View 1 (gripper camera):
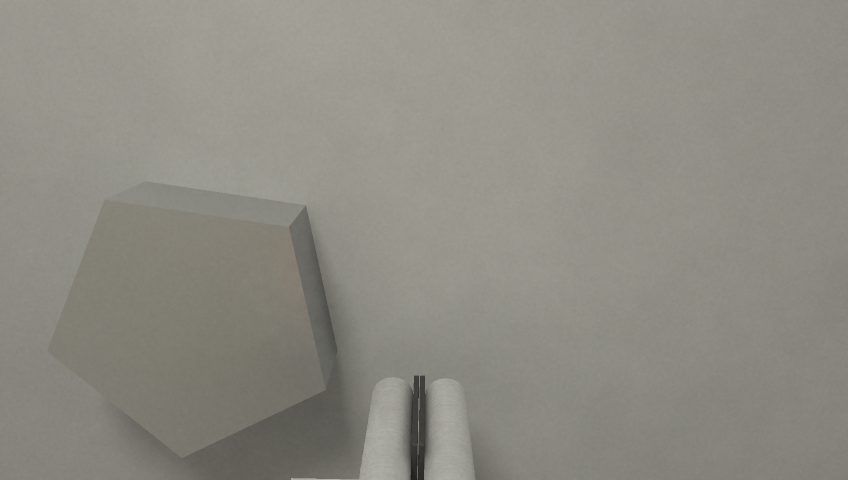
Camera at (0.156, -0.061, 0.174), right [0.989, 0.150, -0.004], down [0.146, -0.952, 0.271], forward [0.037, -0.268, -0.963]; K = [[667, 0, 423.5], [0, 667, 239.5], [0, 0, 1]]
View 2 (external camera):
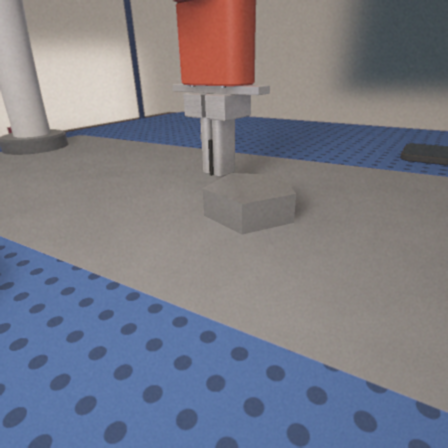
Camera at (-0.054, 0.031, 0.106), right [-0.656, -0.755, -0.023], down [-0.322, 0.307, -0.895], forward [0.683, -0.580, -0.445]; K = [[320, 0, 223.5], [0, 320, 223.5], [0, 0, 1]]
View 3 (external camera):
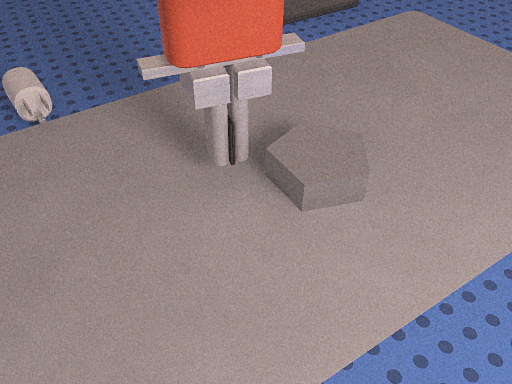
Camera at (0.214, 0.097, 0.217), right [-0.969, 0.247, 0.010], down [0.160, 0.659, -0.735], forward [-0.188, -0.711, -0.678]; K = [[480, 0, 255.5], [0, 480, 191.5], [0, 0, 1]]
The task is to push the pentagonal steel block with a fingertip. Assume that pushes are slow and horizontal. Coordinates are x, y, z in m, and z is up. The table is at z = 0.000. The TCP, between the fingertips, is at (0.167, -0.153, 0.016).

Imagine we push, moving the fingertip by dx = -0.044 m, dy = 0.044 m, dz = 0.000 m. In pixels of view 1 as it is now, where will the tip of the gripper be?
(267, 233)

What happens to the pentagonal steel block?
It slides, and turns counterclockwise by about 40° (seen from above).
